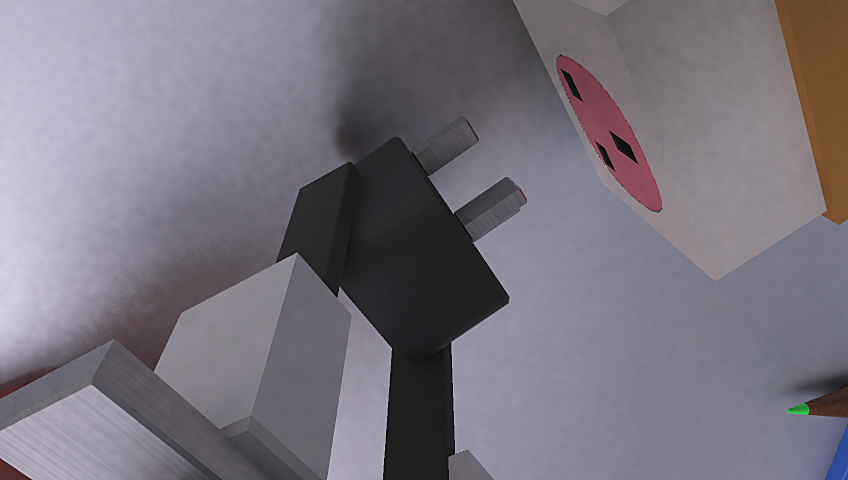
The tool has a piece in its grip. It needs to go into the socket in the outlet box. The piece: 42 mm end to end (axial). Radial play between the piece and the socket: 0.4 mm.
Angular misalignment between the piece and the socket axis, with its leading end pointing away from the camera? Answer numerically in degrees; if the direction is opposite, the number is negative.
+1
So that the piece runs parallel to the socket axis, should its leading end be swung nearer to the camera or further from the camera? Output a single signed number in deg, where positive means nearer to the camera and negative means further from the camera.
+1
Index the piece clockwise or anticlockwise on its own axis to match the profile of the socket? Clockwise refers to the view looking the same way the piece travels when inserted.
clockwise
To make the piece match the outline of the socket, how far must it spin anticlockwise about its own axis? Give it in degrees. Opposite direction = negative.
-3
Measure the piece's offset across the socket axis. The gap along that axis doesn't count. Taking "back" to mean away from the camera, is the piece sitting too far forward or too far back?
too far forward
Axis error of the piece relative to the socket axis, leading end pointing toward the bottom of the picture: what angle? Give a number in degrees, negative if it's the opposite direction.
-1
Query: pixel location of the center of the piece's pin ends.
[506, 176]
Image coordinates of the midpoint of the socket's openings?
[607, 135]
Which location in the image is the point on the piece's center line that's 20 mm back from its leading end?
[435, 225]
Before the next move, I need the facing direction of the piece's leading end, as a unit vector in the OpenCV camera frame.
[0.82, -0.56, -0.05]
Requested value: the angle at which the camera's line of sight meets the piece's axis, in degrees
84°
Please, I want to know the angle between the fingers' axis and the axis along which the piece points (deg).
74°
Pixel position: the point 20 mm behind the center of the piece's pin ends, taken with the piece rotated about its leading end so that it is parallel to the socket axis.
[434, 224]
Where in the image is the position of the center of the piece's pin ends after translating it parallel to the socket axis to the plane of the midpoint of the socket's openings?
[597, 116]
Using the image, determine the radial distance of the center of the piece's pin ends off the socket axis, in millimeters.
5.1 mm
